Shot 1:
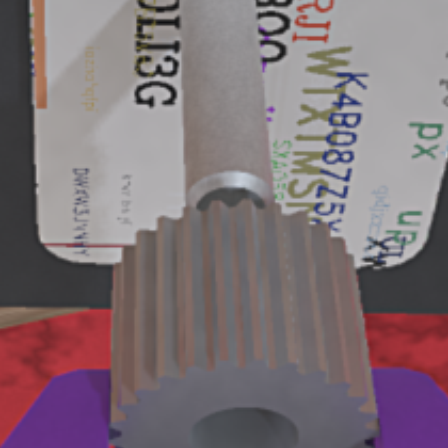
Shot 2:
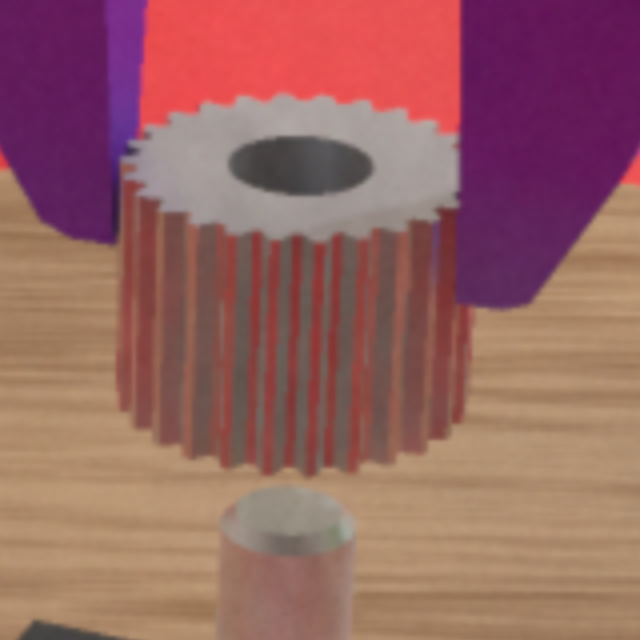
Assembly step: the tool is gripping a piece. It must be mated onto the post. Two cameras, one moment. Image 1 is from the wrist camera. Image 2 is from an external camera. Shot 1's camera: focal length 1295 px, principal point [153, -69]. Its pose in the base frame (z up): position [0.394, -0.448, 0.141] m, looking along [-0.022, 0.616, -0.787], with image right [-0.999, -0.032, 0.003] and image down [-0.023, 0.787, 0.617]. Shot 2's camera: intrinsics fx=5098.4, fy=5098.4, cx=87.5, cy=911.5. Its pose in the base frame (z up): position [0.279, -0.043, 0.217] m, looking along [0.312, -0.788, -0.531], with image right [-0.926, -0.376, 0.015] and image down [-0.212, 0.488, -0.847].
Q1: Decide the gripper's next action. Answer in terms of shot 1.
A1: It's lined up and straight, so guide it straight on.
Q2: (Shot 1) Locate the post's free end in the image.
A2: [230, 209]
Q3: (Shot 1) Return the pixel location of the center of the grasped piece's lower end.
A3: [234, 278]
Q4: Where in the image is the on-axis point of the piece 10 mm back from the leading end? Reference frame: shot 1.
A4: [239, 367]
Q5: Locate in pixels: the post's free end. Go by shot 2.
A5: [288, 510]
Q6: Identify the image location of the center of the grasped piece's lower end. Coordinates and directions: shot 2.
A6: [292, 396]
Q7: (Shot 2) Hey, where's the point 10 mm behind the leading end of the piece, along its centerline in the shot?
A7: [297, 262]
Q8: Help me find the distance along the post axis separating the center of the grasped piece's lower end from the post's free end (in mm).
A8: 9
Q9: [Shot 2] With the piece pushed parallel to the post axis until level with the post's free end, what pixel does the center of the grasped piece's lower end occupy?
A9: [287, 509]
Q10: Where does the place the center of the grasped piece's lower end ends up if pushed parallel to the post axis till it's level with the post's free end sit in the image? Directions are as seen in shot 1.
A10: [229, 209]
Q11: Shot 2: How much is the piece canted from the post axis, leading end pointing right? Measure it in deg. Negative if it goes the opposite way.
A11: 0
